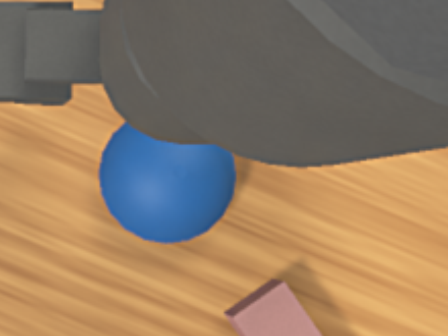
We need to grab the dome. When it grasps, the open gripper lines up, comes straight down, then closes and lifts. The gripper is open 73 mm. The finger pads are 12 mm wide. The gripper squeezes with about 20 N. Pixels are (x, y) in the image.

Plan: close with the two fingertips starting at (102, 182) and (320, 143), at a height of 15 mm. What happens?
It slips out of the fingers as they lift.
